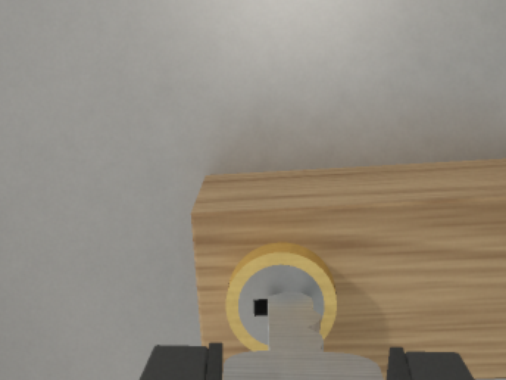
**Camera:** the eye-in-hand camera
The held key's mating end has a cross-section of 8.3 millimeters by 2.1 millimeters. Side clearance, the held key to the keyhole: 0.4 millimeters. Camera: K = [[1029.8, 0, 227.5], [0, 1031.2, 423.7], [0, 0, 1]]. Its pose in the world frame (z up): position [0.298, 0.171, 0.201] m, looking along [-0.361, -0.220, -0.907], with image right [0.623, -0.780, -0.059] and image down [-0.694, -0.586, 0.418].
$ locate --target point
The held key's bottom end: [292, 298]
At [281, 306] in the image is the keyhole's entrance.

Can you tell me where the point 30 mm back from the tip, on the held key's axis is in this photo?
[299, 362]
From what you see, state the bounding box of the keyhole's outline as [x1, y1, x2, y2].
[253, 296, 308, 316]
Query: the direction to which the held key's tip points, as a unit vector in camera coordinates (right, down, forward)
[0.03, -0.40, 0.91]
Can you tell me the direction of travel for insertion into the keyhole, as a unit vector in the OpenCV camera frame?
[0.06, -0.42, 0.91]
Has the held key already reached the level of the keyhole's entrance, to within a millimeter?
yes
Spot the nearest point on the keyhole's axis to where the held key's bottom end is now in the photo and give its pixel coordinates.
[281, 307]
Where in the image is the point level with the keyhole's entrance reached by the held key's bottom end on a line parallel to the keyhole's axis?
[292, 297]
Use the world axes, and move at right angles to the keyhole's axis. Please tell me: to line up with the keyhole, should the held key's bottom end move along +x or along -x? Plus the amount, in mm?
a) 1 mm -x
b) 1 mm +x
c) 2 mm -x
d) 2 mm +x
c
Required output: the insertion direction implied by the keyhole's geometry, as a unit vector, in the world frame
[0.00, 0.00, -1.00]
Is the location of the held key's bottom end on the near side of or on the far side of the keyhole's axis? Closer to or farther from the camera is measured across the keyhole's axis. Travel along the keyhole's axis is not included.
near side
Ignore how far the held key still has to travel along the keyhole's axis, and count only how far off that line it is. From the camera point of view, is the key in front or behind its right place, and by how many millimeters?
In front, 2 mm
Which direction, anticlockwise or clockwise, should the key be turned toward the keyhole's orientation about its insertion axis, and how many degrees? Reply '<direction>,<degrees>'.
anticlockwise,5
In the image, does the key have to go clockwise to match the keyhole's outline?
No.
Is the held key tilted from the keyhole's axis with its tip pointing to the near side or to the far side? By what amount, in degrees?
far side, 1°
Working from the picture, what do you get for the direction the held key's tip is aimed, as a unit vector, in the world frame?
[-0.03, 0.02, -1.00]
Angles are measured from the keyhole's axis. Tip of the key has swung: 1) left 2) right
1
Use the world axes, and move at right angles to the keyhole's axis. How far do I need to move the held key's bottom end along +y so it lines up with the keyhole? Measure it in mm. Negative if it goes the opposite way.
0
